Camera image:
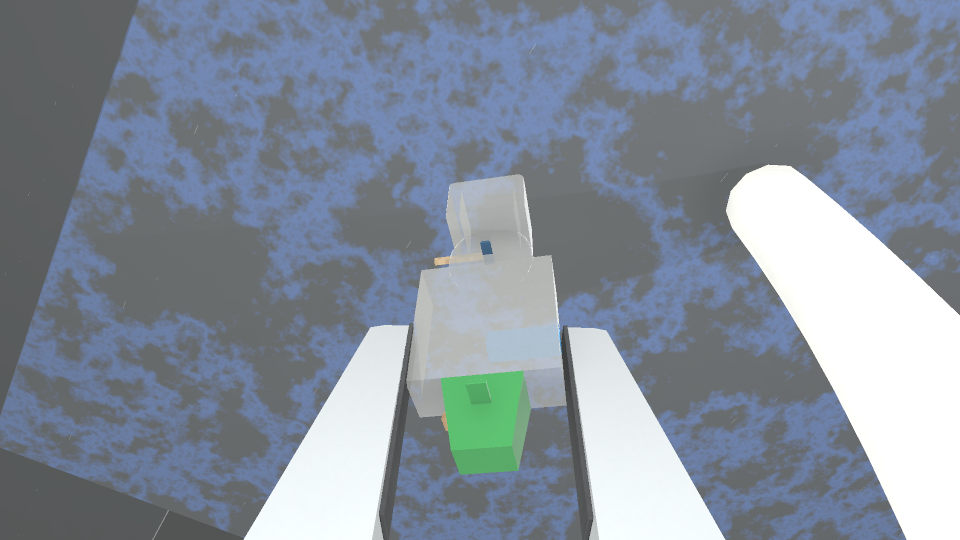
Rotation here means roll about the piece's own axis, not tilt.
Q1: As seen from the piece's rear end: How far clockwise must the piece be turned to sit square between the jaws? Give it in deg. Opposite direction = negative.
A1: 10
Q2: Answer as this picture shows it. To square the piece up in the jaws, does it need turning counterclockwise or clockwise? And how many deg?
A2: Clockwise, 10°
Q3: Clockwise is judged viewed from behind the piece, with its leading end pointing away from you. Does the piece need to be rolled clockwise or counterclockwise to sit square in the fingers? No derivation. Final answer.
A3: Clockwise
